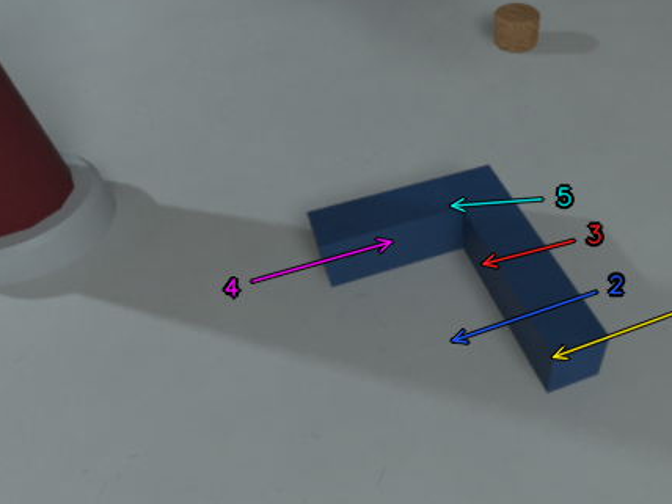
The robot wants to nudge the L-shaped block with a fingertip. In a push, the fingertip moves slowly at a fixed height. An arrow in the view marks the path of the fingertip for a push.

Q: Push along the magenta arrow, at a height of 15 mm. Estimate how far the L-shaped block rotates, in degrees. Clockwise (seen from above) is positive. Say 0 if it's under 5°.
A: 12
